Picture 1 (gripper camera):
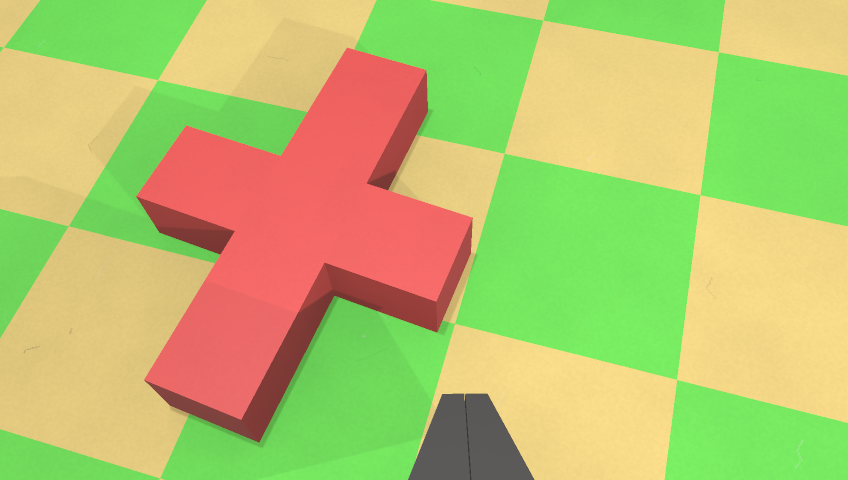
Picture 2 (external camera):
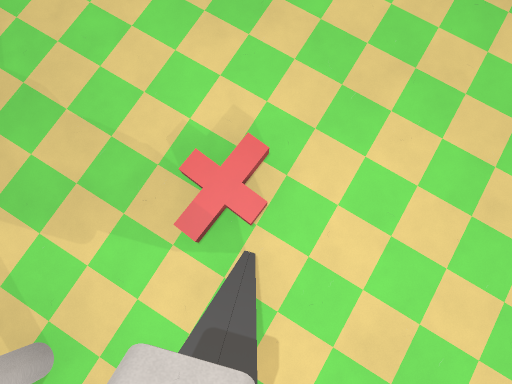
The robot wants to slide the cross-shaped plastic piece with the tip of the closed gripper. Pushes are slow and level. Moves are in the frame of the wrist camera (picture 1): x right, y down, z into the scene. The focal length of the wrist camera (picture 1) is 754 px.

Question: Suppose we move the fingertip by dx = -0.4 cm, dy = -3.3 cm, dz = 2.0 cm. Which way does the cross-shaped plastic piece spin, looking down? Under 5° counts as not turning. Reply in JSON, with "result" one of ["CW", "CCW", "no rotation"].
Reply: {"result": "CCW"}
